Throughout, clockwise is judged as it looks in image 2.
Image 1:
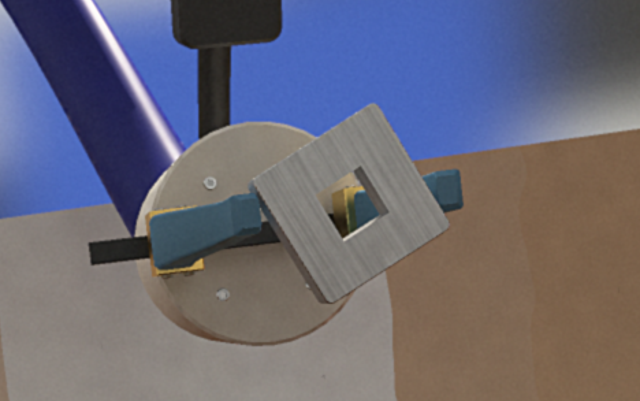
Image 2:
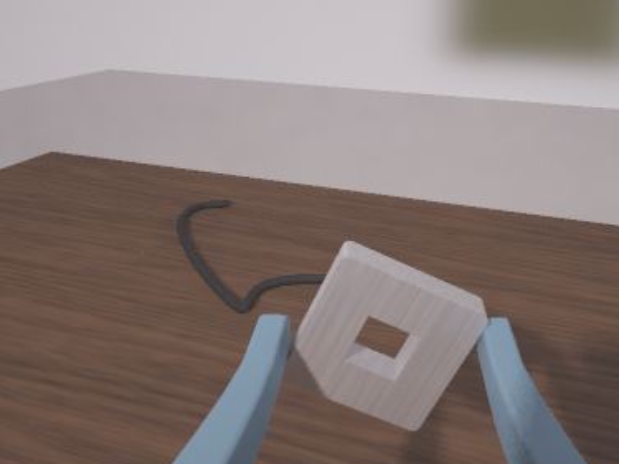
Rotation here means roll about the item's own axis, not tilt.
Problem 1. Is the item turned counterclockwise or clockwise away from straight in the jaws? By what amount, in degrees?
26 degrees clockwise

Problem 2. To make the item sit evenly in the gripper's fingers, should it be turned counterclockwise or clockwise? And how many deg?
26 degrees counterclockwise
